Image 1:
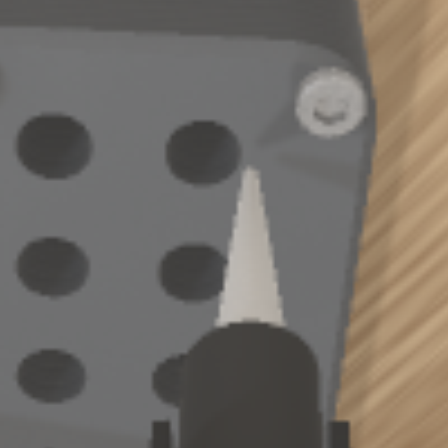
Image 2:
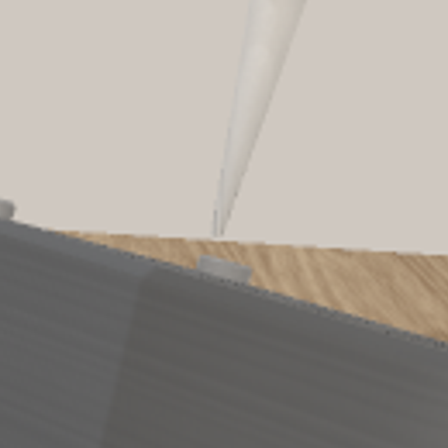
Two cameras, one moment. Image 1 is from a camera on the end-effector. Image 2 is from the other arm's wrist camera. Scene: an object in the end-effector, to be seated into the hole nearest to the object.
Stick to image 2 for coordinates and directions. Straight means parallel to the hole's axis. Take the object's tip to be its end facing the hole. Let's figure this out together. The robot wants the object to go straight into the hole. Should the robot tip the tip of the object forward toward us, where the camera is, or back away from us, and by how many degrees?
Forward toward us, 1.8 degrees.
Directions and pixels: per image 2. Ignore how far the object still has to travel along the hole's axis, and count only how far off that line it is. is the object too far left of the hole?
no
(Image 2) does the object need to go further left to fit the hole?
yes
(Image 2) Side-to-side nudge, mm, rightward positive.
-3.3 mm
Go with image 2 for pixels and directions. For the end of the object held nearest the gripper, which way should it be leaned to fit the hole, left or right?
right
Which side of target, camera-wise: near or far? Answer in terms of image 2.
Far.
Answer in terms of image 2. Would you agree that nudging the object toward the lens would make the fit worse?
No
